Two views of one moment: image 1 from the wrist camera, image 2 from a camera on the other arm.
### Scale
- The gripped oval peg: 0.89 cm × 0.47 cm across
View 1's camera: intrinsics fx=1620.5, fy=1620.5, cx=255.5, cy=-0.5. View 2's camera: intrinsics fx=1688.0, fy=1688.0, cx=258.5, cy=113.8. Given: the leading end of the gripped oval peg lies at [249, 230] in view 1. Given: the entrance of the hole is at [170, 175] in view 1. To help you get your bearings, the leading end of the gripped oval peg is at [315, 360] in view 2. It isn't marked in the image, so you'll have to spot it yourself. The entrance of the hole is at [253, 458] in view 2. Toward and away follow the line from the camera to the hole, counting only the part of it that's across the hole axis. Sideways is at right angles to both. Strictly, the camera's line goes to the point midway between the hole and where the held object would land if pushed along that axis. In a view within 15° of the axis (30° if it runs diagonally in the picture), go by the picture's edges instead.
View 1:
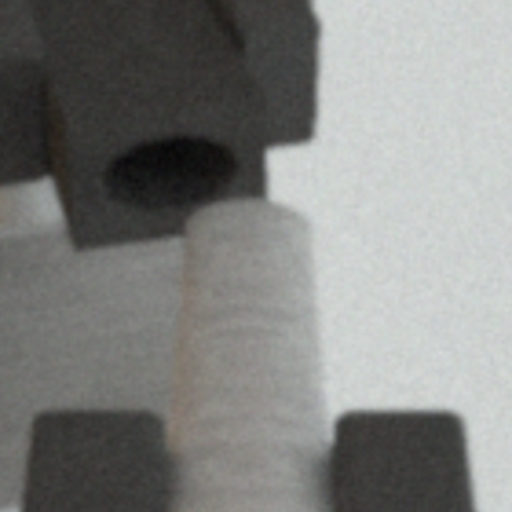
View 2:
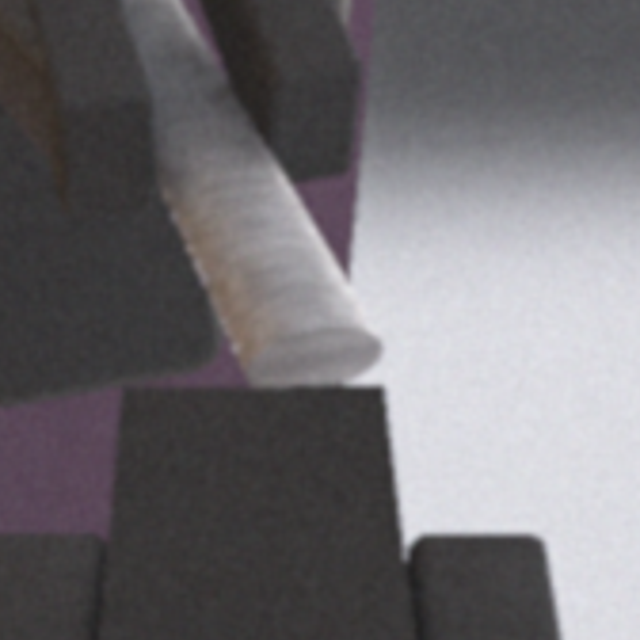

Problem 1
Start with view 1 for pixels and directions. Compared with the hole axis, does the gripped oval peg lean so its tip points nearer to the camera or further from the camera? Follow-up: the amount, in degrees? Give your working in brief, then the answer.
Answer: Tip at [249, 230]
30 mm back along its center line: [248, 494]
If it were straight, that would be at [393, 502]
The difference has a component of 60.7 px nearer to the camera
At about 14.85 px/mm, that's 60.7 / 14.85 = 4.1 mm
Its tail end leans asin(4.1 / 30) = 8° that way, so its tip points further from the camera
Final answer: further, 8°

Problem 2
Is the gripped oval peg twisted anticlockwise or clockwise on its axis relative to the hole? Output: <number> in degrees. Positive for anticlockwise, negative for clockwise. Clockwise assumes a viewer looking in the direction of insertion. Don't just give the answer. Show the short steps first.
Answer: Across its tip, its midline runs from [186, 229] to [312, 230]
Matched to the hole, that would run from [186, 231] to [312, 228]
So it's rolled about 1° clockwise
Final answer: -1

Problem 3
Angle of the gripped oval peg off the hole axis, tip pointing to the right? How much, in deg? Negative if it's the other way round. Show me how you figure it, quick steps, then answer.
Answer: Tip at [249, 230]
30 mm back along its center line: [248, 494]
If it were straight, that would be at [393, 502]
The difference has a component of 125.7 px to the left
At about 19.2 px/mm, that's 125.7 / 19.2 = 6.5 mm
Its tail end leans asin(6.5 / 30) = 13° that way, so its tip points to the right
Final answer: 13

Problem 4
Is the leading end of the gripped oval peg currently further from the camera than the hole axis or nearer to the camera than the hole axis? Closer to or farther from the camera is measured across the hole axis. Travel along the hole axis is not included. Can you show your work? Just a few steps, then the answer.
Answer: Tip at [249, 230], hole at [170, 175]
Gap along the axis ≈ 8.0 mm
Pushed straight in, it lands at [222, 178]
Its miss has a component of 25.8 px further from the camera
Scale that way ≈ 11.81 px/mm
Offset = 25.8 / 11.81 = 2.2 mm
Final answer: further
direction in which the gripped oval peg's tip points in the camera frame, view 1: [0.00, -0.32, 0.95]
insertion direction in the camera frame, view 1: [-0.26, -0.35, 0.90]
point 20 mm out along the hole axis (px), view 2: [251, 261]
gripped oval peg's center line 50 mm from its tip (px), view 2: [147, 39]
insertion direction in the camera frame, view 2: [0.01, 0.49, -0.87]
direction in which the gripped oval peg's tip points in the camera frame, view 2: [0.26, 0.43, -0.86]
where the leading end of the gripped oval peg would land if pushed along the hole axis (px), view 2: [321, 446]

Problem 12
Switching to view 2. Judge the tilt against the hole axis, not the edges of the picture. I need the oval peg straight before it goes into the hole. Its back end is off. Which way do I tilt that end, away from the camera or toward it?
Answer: Toward the camera.

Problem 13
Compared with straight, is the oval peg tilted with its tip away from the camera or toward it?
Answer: It's tilted with its tip toward the camera.

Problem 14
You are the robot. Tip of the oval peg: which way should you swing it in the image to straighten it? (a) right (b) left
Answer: b

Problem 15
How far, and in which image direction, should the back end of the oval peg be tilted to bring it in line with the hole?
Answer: 15° to the right
